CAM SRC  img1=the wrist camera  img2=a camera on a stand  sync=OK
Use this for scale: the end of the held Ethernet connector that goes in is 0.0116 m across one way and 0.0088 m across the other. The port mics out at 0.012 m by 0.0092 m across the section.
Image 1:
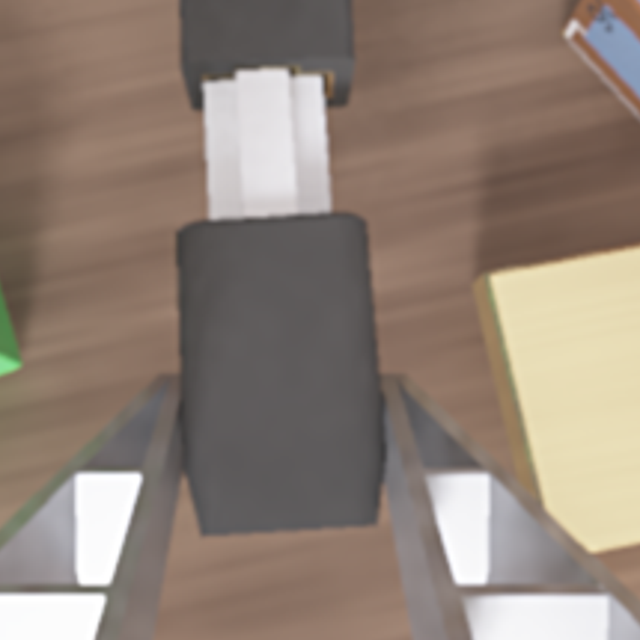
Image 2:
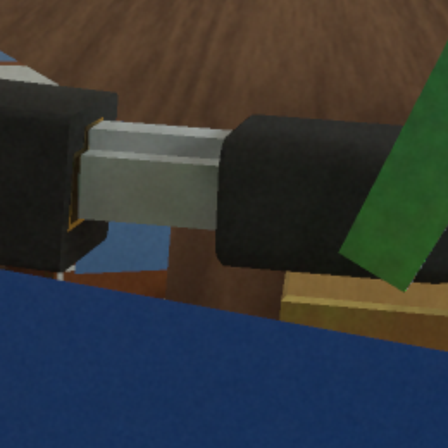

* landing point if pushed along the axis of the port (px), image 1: (262, 84)

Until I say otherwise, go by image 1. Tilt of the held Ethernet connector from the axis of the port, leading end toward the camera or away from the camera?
away

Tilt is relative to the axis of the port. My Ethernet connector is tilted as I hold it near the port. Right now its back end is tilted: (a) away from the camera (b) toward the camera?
b
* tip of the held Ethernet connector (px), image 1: (263, 88)
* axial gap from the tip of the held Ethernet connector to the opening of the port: 0 mm
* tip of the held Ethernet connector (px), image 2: (92, 175)
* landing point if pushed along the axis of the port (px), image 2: (88, 175)
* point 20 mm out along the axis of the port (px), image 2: (275, 203)

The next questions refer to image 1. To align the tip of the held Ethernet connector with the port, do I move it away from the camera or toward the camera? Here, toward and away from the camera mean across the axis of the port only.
away
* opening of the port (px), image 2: (89, 180)
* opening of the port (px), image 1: (268, 86)
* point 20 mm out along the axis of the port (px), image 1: (273, 279)
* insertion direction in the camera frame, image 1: [-0.03, -0.96, 0.28]
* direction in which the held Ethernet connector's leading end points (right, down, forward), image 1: [-0.06, -0.95, 0.31]
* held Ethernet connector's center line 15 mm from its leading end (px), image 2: (233, 187)
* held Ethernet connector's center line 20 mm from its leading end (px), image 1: (274, 281)

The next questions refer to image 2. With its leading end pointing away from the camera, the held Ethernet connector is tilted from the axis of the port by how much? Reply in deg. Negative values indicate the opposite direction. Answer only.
-1

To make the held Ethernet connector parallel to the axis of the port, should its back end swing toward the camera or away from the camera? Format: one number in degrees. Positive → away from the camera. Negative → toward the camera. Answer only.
-1
